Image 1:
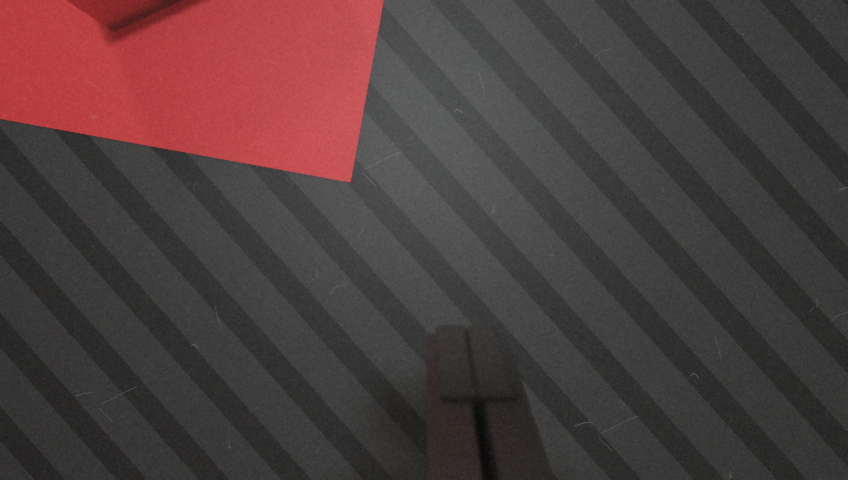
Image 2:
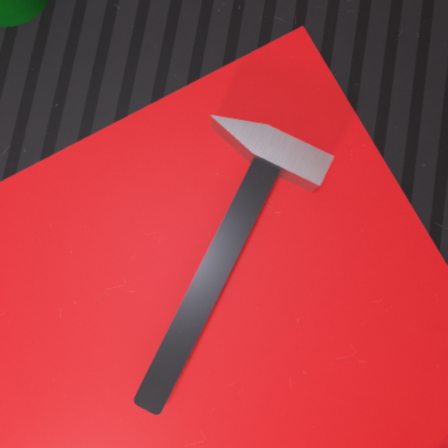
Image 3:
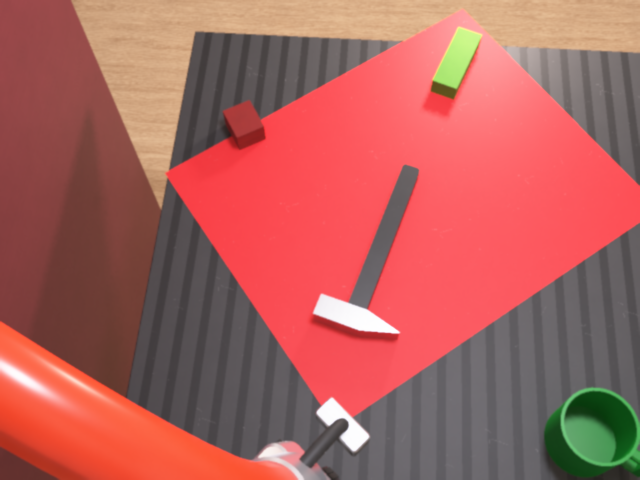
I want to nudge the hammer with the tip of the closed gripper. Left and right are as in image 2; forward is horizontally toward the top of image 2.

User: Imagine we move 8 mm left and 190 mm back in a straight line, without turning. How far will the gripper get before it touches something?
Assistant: All the way
